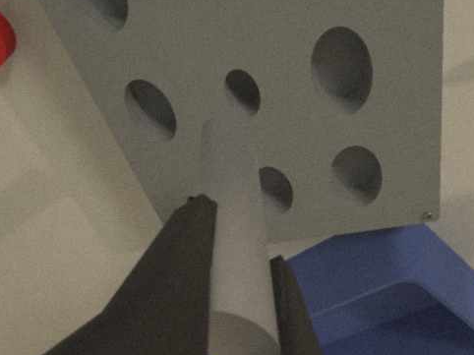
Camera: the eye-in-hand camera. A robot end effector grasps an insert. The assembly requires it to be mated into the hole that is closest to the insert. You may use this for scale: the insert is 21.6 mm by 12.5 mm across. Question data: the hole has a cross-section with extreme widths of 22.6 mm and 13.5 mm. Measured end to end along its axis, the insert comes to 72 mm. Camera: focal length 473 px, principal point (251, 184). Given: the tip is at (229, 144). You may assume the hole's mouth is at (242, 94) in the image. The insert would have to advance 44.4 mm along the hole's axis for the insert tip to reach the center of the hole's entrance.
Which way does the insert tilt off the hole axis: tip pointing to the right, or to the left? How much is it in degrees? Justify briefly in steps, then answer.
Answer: Tip at (229, 144)
50 mm back along its center line: (233, 257)
If it were straight, that would be at (215, 276)
The difference has a component of 16.1 px to the right
At about 4.37 px/mm, that's 16.1 / 4.37 = 3.7 mm
Its back end leans asin(3.7 / 50) = 4° that way, so its tip points to the left
=> Left, 4°
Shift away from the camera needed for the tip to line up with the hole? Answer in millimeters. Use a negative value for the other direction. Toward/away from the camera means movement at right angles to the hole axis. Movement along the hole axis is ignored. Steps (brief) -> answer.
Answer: Tip at (229, 144), hole at (242, 94)
Gap along the axis ≈ 44.4 mm
Pushed straight in, it lands at (237, 72)
Its miss has a component of 21.3 px nearer to the camera
Scale that way ≈ 2.27 px/mm
Offset = 21.3 / 2.27 = 9.4 mm
=> 9.4
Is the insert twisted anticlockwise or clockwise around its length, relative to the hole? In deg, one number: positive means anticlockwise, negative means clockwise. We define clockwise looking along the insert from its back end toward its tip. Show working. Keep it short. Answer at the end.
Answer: Across its tip, its midline runs from (214, 155) to (244, 132)
Matched to the hole, that would run from (210, 149) to (248, 139)
So it's rolled about 26° anticlockwise
=> 26
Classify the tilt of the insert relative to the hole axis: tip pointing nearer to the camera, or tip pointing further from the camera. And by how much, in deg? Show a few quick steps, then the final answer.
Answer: Tip at (229, 144)
50 mm back along its center line: (233, 257)
If it were straight, that would be at (215, 276)
The difference has a component of 18.0 px nearer to the camera
At about 2.69 px/mm, that's 18.0 / 2.69 = 6.7 mm
Its back end leans asin(6.7 / 50) = 8° that way, so its tip points further from the camera
=> Further, 8°
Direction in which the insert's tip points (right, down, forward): [-0.05, -0.58, 0.81]
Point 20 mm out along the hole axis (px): (239, 124)
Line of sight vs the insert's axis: 30°
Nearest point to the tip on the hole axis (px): (236, 167)
